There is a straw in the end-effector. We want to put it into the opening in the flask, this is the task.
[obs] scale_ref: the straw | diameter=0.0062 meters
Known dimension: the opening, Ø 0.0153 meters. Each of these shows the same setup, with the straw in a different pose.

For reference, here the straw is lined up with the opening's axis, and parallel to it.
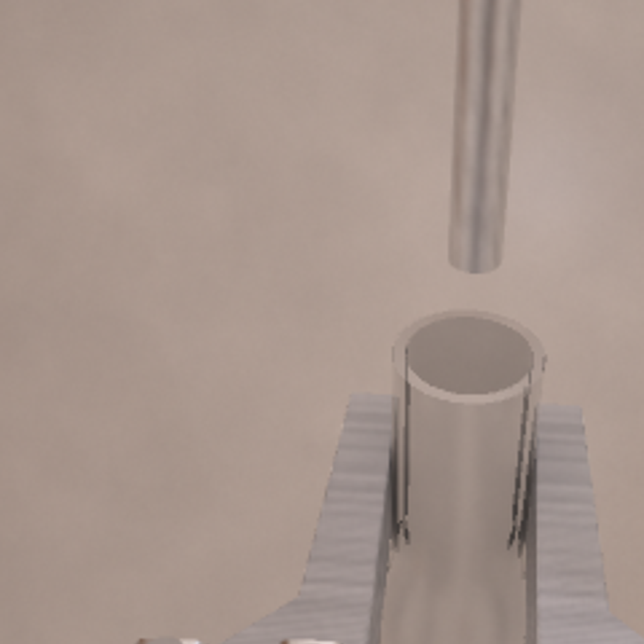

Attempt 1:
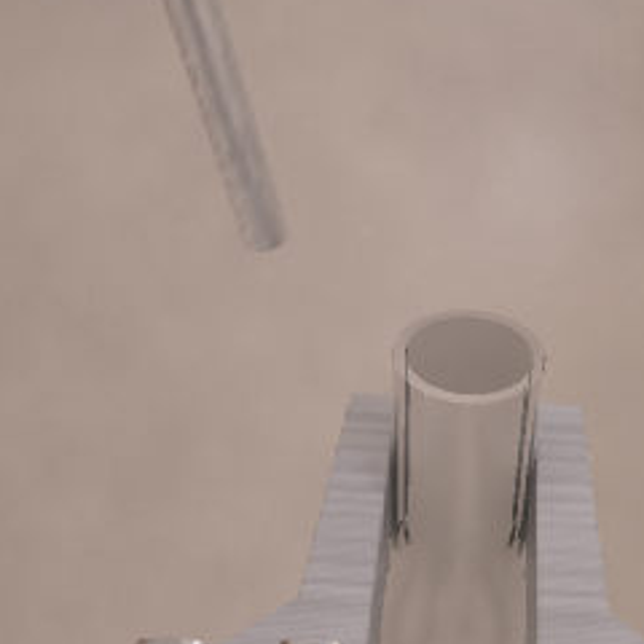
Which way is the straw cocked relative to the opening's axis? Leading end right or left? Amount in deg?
right, 10.8°
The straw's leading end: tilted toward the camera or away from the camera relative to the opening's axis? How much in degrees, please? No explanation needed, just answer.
away, 2.3°

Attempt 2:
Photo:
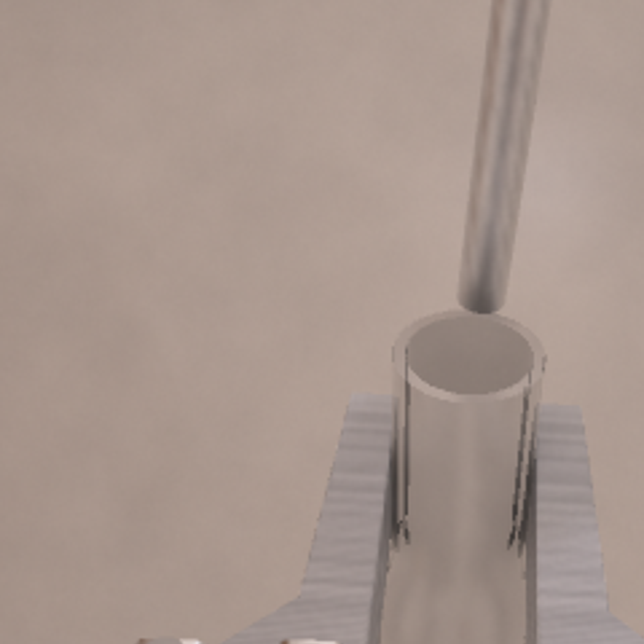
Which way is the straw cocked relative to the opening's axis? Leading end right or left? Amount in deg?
left, 3.2°
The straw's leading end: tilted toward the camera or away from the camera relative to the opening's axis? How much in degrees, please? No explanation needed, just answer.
away, 2.9°

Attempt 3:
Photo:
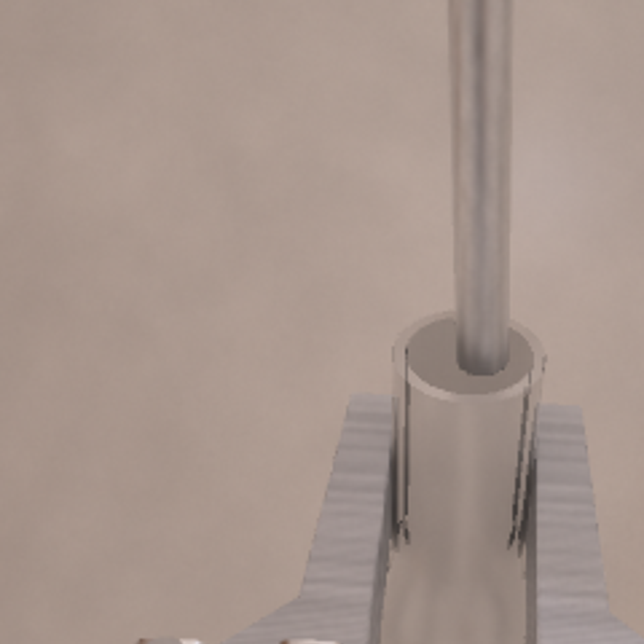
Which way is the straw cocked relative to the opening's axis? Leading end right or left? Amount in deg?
right, 3.2°
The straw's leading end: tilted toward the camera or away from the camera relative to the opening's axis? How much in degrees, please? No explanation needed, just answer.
away, 4.1°

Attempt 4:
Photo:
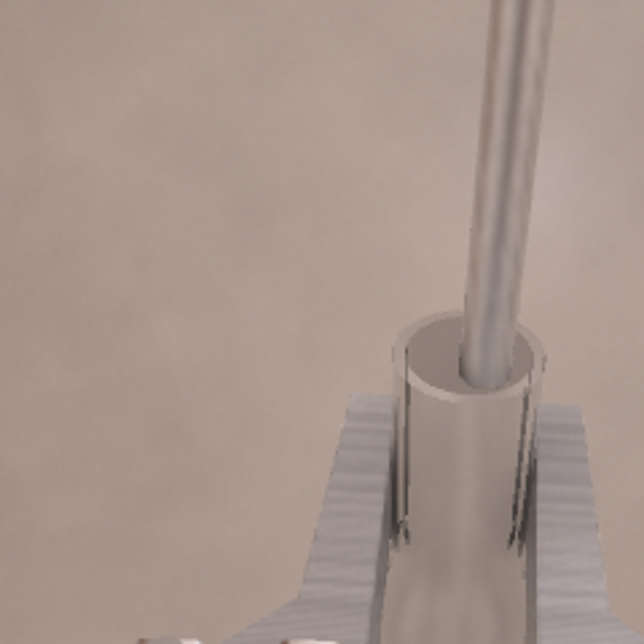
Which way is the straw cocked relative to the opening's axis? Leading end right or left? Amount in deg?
left, 1.5°
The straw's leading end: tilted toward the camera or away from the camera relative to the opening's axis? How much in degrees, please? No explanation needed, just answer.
toward, 2.0°

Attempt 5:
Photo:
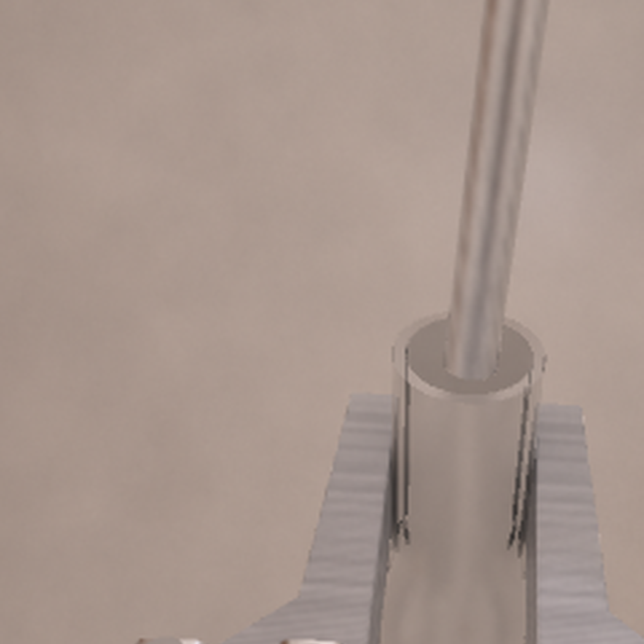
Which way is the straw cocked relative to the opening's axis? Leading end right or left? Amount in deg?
left, 3.2°
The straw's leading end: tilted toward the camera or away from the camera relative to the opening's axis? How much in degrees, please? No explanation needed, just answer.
toward, 4.2°

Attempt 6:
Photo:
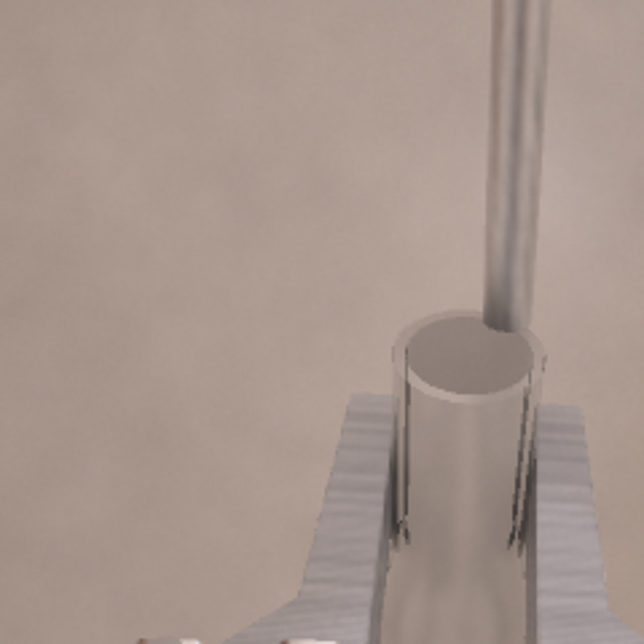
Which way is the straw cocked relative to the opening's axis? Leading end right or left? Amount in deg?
right, 1.7°
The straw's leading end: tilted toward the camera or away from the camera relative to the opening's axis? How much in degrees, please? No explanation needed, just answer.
toward, 1.1°
